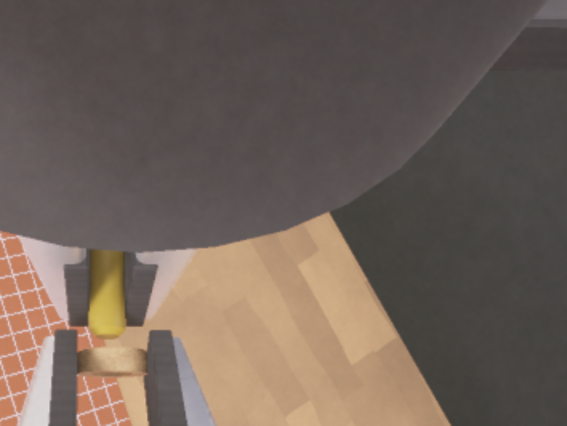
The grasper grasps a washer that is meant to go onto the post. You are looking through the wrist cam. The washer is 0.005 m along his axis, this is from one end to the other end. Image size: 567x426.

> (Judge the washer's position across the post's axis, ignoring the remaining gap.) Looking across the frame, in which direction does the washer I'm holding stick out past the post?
To the right.

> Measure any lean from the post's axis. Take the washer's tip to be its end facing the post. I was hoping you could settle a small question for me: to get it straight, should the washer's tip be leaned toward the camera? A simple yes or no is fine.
No

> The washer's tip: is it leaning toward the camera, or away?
toward
